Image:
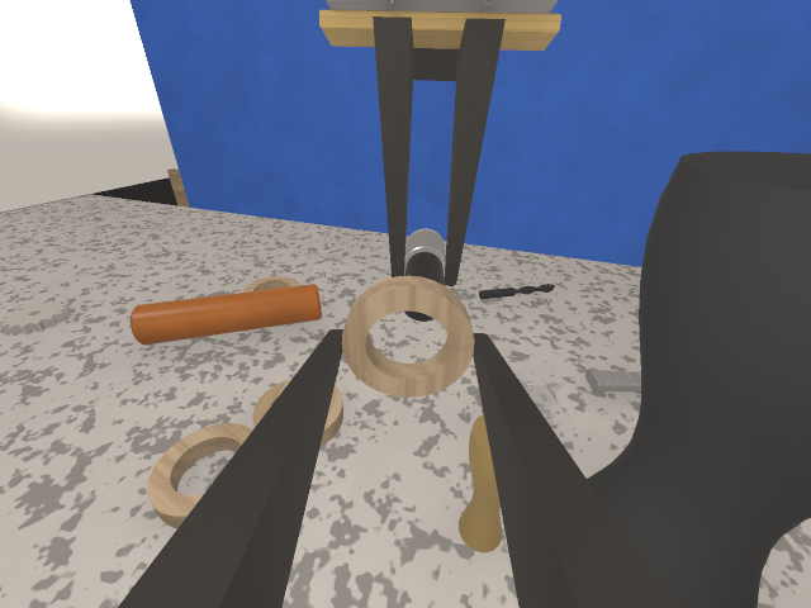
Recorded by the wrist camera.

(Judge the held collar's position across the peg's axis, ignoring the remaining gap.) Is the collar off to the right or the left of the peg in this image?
The left

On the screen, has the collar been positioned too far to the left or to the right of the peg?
It has been positioned too far to the left.

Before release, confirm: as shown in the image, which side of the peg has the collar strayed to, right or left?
Left

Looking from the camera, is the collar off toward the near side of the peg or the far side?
Far side

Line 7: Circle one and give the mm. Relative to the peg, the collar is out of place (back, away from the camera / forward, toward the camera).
Back, away from the camera, 4.4 mm

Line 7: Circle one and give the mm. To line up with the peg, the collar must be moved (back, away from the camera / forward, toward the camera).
Forward, toward the camera, 4.4 mm
